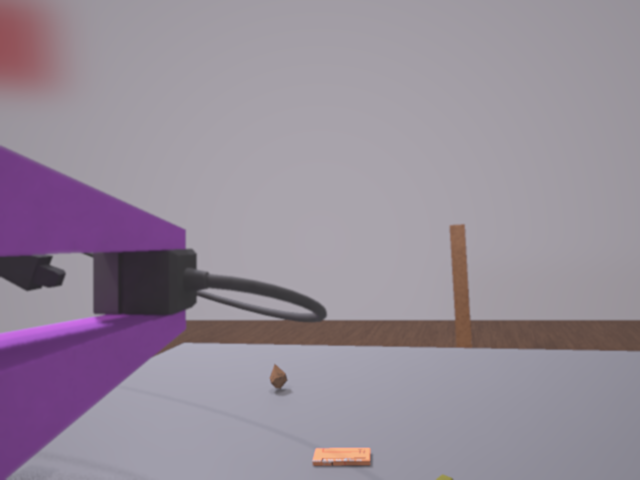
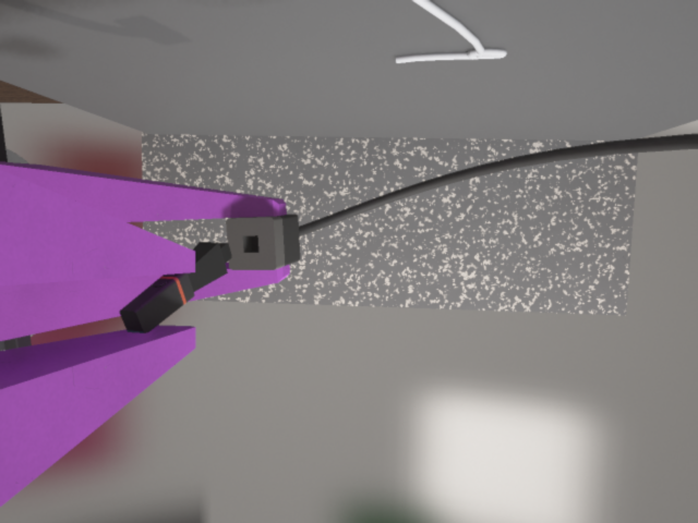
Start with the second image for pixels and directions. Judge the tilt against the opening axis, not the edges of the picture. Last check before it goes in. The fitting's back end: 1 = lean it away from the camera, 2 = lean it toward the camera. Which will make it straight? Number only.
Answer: 2
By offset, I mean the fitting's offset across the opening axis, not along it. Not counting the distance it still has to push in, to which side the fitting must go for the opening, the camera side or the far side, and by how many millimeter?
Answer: To the camera side, 1.4 mm.
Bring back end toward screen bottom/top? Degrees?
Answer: Toward screen top, 18°
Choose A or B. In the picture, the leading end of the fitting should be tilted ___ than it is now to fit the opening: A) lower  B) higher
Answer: A
